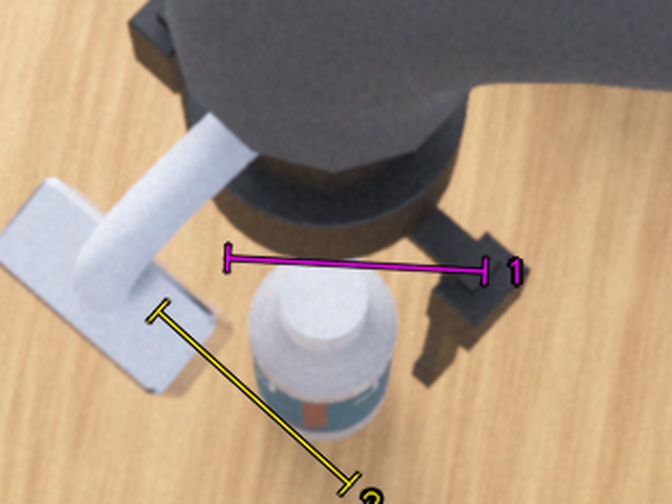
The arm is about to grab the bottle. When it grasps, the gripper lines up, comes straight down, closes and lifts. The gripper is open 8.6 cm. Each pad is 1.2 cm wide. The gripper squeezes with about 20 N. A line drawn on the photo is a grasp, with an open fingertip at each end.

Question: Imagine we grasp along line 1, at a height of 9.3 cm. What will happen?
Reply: It slips out of the fingers as they lift.
